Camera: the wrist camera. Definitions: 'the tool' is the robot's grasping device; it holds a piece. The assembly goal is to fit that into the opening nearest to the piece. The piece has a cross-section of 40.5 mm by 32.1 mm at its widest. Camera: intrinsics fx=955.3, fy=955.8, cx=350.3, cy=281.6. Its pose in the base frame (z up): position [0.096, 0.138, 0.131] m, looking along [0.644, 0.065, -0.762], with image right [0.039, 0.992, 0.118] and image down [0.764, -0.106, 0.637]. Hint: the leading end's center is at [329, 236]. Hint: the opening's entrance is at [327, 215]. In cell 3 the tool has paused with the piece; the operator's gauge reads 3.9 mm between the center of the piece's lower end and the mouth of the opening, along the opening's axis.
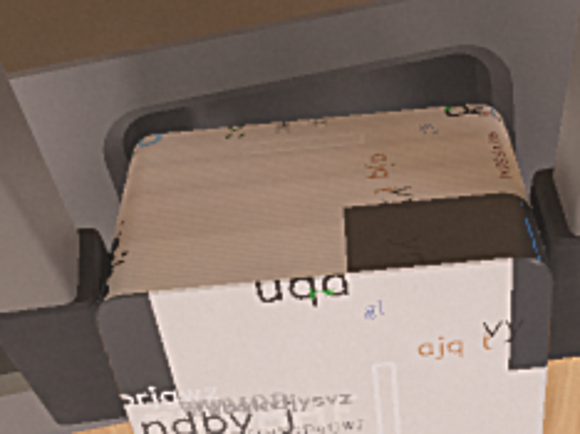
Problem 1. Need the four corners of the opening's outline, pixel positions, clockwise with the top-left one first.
[111, 129], [493, 55], [507, 287], [191, 348]
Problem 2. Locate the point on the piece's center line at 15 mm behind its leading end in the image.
[333, 323]
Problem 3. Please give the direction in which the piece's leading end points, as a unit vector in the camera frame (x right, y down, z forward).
[-0.05, -0.65, 0.76]
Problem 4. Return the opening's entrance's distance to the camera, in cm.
11.6 cm
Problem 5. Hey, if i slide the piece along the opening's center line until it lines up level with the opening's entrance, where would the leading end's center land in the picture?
[326, 217]
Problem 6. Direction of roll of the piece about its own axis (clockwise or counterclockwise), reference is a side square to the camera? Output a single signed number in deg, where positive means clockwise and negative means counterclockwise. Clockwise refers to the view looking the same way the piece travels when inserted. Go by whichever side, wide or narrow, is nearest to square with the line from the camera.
-3
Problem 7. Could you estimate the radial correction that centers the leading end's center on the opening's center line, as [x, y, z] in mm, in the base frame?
[-0.2, 0.2, 0.0]
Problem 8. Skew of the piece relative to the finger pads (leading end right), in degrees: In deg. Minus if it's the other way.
3
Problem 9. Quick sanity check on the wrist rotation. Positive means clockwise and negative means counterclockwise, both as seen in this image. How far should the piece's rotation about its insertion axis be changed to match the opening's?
-4°
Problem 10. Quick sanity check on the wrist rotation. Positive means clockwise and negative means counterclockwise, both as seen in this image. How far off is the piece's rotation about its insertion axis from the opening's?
4°
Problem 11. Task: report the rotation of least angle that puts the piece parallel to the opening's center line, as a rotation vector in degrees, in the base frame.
[-4, 0, 0]
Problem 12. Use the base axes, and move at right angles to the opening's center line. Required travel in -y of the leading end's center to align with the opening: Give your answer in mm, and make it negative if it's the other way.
-0.2
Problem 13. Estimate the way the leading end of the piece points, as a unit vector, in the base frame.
[-0.01, 0.07, -1.00]
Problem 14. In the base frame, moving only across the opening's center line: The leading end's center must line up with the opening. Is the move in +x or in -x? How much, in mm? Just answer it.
0.2 mm -x
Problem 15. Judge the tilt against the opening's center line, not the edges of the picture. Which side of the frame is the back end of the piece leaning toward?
Left
